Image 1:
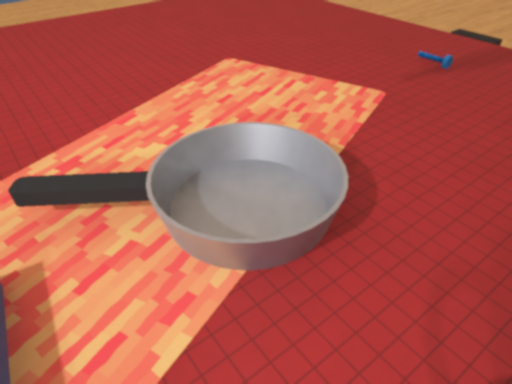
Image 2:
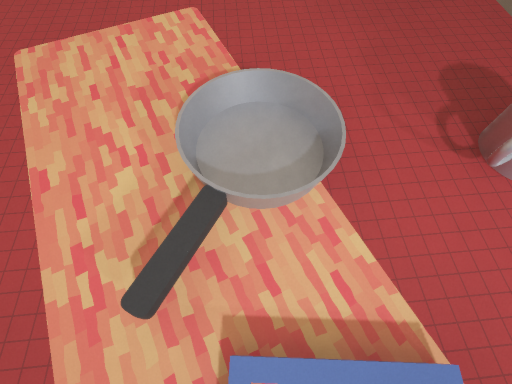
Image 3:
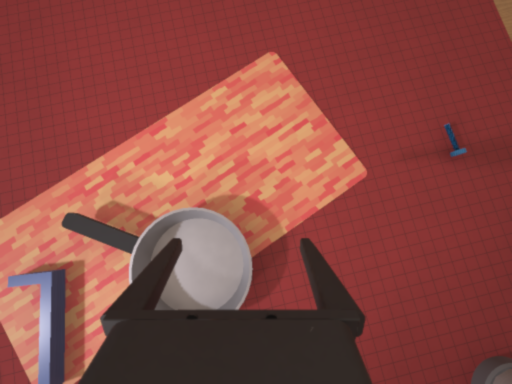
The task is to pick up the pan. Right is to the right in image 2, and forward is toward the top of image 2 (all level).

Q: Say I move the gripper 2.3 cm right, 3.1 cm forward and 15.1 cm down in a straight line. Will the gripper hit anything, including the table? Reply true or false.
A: false
